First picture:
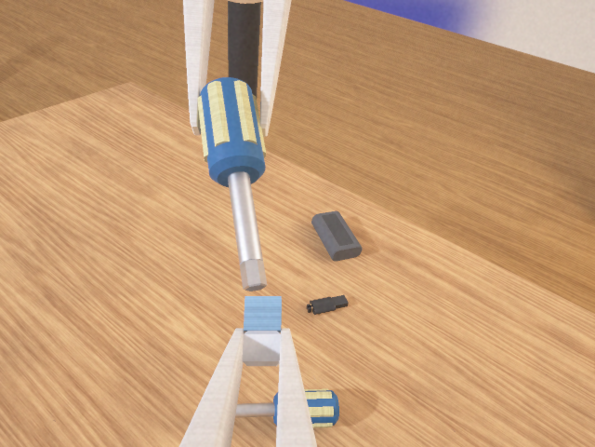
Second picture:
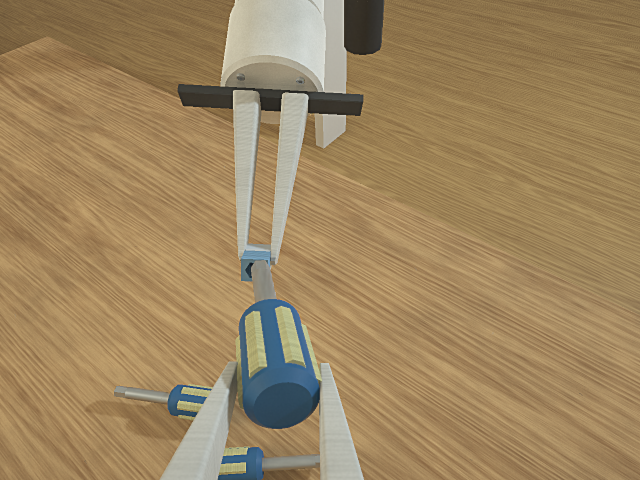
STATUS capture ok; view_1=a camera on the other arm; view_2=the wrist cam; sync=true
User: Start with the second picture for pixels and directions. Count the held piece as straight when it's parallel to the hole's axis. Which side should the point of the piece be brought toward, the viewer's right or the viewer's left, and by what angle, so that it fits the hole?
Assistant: The viewer's right, 11.1°
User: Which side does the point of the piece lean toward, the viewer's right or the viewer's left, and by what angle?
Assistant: The viewer's left, 11.1°
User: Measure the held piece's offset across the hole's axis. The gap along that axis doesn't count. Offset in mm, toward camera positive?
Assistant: 4 mm
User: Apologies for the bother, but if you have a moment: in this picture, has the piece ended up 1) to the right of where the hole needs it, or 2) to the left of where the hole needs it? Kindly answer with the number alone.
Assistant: 1
